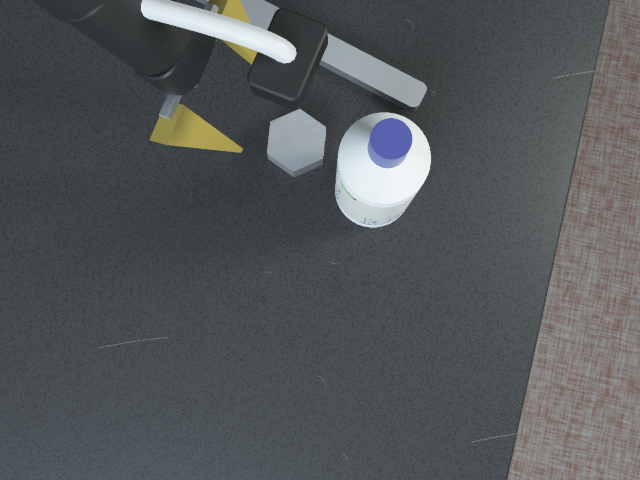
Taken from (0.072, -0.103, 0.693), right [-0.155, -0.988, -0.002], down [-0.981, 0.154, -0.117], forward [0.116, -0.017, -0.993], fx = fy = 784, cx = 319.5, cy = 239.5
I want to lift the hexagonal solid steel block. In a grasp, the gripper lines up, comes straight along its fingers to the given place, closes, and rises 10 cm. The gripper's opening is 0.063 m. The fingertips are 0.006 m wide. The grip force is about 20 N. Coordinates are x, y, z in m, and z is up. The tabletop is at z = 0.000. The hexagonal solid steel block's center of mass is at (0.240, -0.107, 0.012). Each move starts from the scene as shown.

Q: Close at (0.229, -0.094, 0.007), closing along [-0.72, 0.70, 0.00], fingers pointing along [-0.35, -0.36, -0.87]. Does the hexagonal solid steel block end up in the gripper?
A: No.

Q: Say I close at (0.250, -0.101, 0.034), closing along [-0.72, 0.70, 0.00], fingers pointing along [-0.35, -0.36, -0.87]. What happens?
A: The fingers miss it, and close on air.
